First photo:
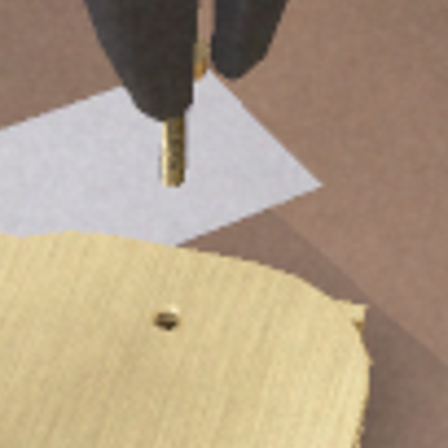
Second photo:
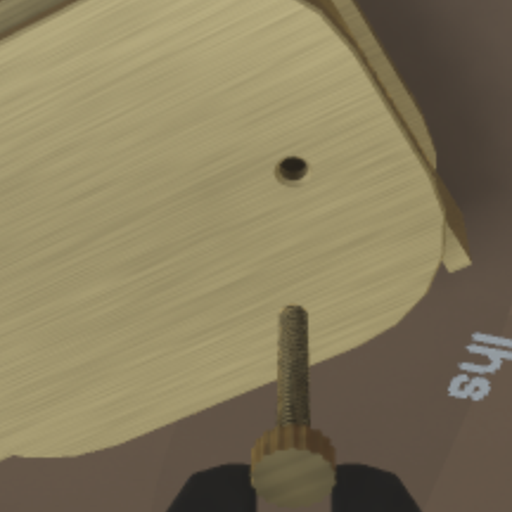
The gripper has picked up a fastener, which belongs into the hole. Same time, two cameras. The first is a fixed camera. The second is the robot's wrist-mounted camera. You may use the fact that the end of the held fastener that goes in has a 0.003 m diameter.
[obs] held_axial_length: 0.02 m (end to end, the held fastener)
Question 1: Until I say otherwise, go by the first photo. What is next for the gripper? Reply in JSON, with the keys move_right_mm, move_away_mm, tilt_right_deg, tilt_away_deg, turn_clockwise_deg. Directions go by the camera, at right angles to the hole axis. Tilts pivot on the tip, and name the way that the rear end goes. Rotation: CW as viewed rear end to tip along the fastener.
{"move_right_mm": 0.0, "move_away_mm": 0.0, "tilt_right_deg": 0, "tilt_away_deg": 0, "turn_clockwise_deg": 0}
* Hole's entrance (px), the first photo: [168, 317]
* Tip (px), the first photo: [172, 179]
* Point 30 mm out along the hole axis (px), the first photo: [174, 138]
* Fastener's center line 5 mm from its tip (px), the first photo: [173, 147]
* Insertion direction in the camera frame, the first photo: [-0.06, 0.67, 0.74]
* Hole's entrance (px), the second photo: [293, 171]
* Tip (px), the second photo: [293, 315]
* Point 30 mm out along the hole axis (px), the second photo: [293, 362]
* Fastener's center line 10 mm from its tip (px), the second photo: [293, 391]
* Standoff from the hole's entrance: 2.36 cm
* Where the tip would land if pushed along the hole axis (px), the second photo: [293, 171]
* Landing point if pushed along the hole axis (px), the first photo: [168, 317]

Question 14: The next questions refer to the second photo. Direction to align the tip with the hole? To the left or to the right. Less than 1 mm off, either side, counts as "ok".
ok
